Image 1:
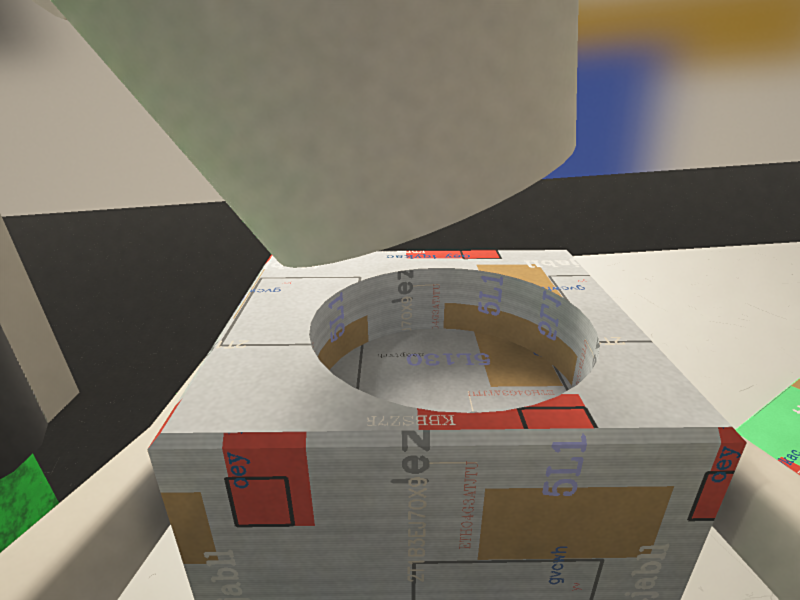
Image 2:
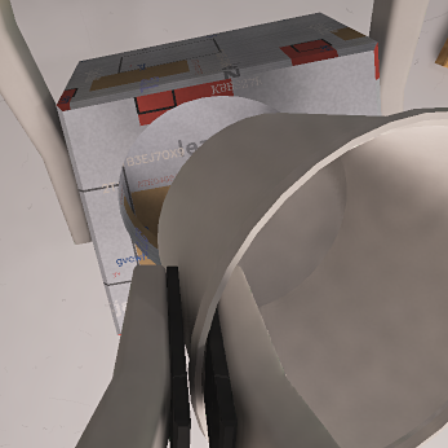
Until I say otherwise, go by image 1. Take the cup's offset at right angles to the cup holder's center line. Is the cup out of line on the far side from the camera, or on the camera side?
On the camera side, 4.1 mm.
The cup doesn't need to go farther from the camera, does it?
Yes, it does.
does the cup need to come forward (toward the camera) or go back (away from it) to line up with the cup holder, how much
back, 4.1 mm
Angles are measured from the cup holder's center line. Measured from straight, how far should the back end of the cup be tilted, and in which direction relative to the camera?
2°, toward the camera
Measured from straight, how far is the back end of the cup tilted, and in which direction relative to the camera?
2°, away from the camera
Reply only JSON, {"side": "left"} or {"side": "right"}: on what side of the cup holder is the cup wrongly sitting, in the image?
{"side": "left"}
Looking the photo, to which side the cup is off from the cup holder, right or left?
Left
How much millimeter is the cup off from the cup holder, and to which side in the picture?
5.7 mm to the left
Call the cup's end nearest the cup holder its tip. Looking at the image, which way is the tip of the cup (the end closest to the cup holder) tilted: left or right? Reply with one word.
right
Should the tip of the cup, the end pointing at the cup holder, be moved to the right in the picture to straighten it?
No
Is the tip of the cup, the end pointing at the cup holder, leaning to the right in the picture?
Yes
